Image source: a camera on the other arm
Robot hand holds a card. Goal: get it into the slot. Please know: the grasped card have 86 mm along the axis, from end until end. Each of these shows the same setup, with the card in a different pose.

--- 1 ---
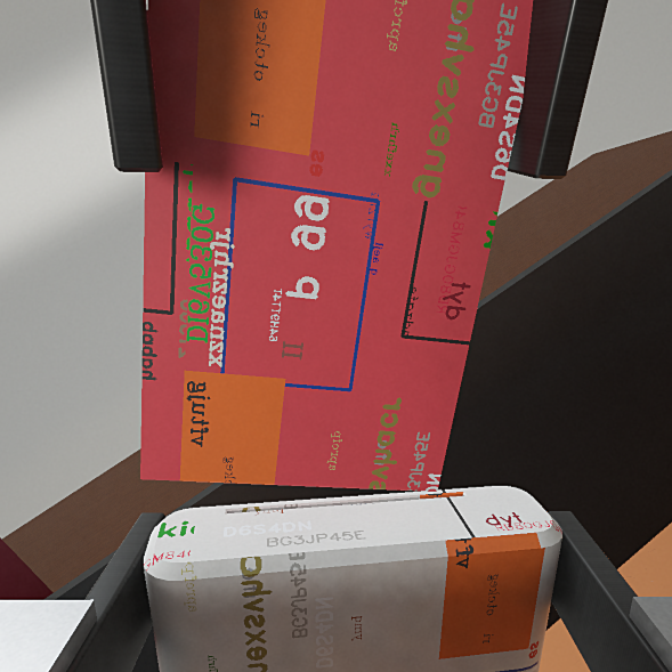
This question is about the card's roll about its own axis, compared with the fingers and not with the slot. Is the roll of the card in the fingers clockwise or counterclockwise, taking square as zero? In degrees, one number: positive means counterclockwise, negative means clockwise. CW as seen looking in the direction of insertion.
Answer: -7
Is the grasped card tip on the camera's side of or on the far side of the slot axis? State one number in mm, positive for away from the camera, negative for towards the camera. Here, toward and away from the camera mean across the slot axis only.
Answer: -20
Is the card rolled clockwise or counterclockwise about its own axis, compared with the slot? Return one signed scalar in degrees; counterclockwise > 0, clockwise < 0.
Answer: 1
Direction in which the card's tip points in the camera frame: [-0.13, 0.93, 0.33]

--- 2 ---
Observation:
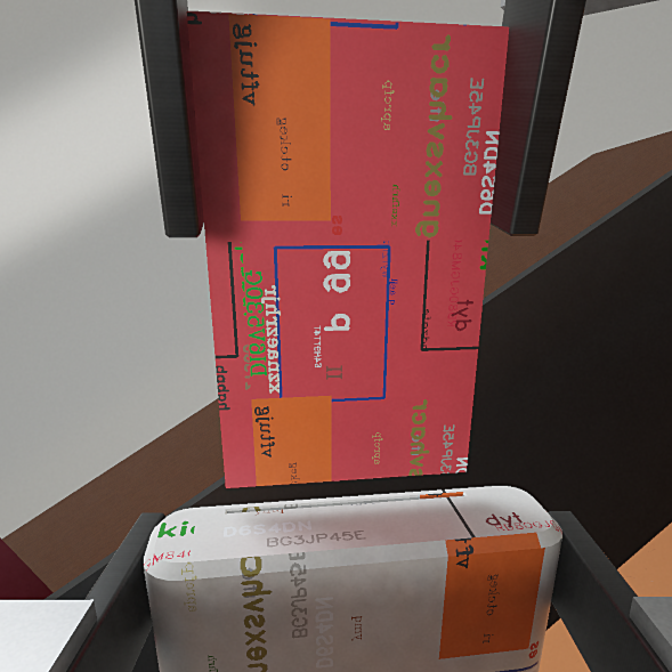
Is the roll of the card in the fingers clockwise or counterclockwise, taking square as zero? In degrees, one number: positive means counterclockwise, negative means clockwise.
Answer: 0
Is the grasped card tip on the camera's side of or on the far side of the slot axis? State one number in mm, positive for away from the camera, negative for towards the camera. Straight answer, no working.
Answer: 0
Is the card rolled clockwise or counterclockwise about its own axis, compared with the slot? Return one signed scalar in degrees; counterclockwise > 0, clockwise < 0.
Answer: 0
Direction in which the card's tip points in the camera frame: [0.00, 0.93, 0.36]

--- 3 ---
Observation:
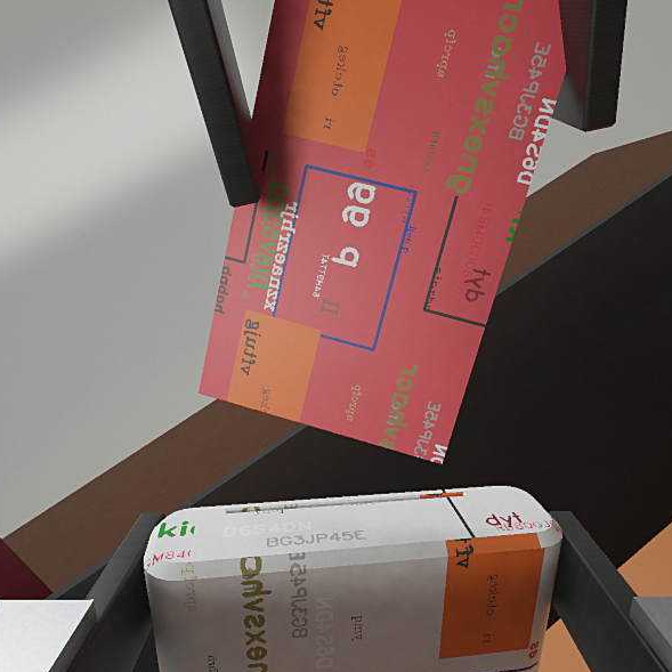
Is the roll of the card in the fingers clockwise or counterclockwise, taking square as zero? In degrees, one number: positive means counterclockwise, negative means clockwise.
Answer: -8
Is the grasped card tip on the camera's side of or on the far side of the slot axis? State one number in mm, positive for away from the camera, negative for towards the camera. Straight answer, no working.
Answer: -1
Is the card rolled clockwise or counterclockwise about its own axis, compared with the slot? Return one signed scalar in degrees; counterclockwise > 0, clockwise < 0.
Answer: -19
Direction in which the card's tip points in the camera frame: [-0.25, 0.94, 0.24]

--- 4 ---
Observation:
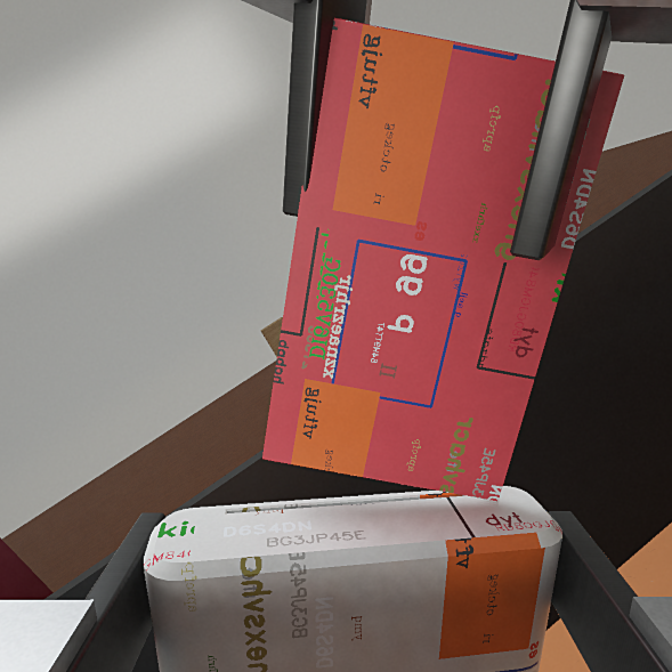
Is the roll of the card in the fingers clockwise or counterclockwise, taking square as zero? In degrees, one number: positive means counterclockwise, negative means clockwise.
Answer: 22
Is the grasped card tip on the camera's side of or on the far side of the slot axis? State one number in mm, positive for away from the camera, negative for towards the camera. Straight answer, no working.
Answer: 2
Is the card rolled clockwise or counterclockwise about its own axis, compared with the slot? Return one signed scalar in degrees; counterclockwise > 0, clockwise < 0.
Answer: -11
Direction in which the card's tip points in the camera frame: [-0.18, 0.94, 0.30]

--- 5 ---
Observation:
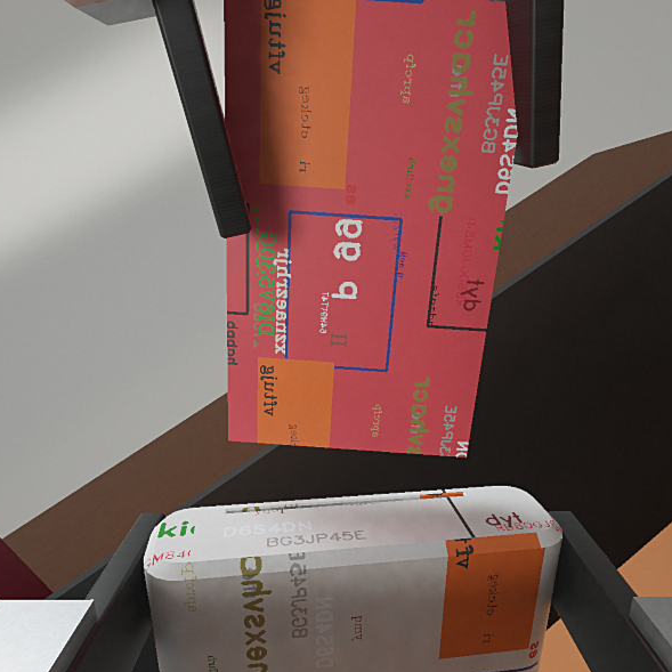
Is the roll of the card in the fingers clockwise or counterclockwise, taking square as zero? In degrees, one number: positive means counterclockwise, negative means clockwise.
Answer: -10
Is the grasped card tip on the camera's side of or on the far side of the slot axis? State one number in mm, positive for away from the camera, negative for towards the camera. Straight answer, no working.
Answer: 5
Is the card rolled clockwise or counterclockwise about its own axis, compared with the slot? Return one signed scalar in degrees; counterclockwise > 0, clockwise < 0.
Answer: -10
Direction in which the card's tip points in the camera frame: [-0.06, 0.93, 0.35]
